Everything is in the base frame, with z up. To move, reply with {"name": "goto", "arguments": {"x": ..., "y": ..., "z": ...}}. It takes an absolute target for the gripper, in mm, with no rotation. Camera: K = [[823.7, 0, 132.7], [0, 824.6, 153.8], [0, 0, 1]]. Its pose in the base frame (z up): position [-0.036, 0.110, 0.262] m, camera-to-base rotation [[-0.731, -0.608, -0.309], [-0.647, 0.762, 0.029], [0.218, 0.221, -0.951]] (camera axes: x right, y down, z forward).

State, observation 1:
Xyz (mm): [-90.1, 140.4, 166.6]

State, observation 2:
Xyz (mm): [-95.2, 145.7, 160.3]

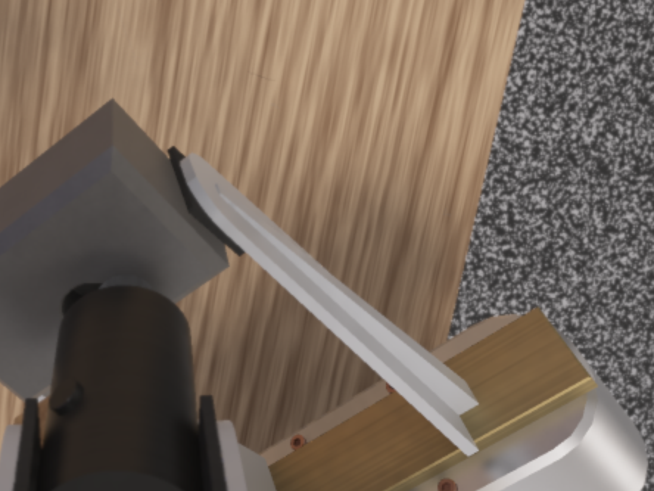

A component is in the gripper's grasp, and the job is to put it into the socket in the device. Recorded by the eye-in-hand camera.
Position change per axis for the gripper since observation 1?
[-5.1, 5.3, -6.3]
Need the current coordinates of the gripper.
[-95.2, 145.7, 160.3]
